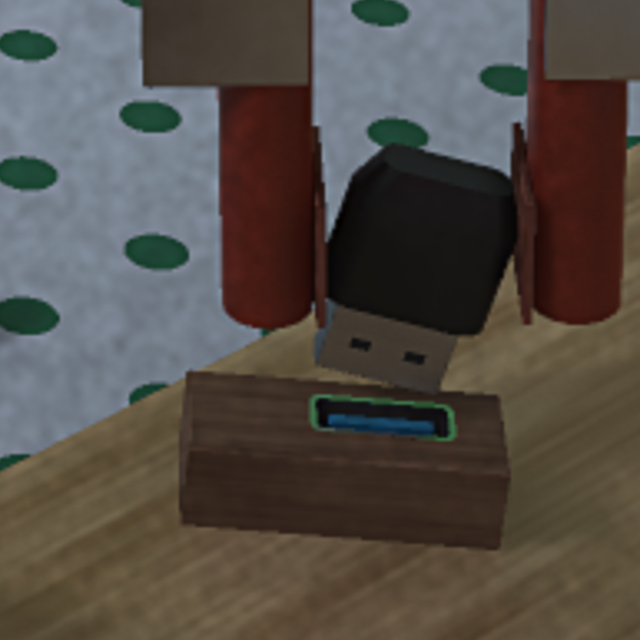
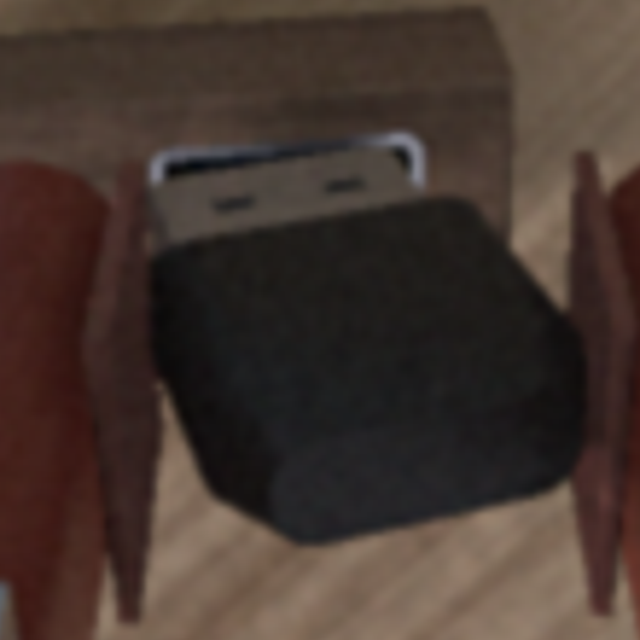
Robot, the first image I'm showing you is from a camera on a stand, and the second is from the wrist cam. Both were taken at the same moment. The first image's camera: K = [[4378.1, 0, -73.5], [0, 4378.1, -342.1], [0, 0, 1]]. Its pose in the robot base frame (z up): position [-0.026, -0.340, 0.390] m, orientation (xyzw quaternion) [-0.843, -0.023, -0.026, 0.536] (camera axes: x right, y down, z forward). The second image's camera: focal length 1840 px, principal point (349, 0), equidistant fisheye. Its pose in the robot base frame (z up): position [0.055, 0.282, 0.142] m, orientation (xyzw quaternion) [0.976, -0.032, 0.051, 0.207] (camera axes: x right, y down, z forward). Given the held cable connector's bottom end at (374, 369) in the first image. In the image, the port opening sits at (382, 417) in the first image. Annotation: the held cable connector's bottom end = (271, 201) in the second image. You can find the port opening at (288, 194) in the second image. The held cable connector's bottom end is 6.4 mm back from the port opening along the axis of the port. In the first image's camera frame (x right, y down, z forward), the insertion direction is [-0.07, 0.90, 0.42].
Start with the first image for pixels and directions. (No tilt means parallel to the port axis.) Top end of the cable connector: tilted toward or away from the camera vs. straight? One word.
away

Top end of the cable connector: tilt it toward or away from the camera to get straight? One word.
toward

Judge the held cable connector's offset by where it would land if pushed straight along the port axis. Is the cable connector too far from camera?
Yes

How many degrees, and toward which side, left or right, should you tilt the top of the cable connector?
11 degrees, left

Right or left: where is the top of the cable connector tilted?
right

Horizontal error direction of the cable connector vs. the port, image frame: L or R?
L

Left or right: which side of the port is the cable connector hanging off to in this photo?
left

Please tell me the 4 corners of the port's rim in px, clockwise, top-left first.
(314, 397), (447, 408), (450, 438), (317, 427)

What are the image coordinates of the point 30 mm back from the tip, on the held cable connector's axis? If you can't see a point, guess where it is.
(436, 202)

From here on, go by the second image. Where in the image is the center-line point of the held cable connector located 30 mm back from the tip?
(400, 418)

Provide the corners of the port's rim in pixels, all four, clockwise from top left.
(160, 159), (411, 143), (411, 226), (166, 243)

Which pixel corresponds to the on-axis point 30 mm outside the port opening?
(326, 417)

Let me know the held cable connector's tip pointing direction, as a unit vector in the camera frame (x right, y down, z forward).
[-0.30, -0.36, 0.88]

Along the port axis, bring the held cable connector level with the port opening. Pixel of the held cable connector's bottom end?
(265, 161)

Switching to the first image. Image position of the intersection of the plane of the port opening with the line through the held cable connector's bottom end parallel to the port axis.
(369, 404)
